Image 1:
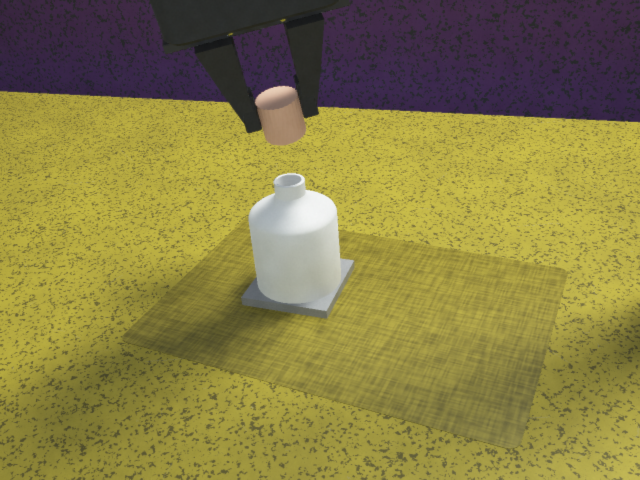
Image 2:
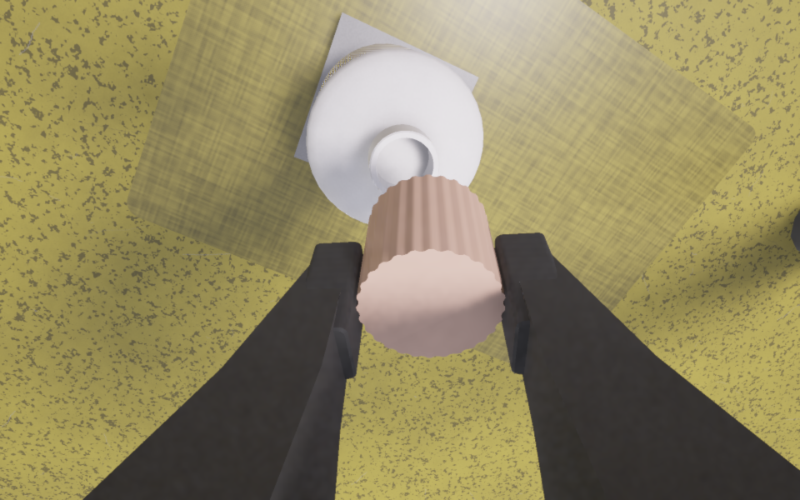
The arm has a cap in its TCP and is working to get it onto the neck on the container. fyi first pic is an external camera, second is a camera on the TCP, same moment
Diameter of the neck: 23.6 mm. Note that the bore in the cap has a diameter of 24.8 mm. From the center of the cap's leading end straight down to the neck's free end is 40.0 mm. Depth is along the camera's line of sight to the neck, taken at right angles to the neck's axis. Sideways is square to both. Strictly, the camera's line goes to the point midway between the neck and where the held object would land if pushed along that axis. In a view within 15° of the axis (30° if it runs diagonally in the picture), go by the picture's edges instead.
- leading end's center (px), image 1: (285, 133)
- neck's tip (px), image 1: (289, 180)
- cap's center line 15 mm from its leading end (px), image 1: (281, 115)
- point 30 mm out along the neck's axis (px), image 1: (285, 143)
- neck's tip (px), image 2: (404, 167)
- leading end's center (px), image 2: (427, 227)
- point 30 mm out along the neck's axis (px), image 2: (417, 197)
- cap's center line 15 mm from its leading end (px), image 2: (428, 264)
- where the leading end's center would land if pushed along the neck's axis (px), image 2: (408, 180)
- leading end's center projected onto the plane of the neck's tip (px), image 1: (290, 182)
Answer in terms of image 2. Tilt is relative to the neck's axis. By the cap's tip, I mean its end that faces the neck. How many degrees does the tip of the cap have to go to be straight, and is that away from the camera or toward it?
7°, away from the camera
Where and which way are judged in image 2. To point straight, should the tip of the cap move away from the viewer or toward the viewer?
away
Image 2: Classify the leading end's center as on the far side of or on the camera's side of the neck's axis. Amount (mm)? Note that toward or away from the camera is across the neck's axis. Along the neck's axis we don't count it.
4.8 mm to the far side
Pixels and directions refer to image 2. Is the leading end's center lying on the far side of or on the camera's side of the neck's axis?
far side
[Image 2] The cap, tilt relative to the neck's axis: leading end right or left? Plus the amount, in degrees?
11 degrees right
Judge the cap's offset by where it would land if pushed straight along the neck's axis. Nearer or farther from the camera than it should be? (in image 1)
nearer
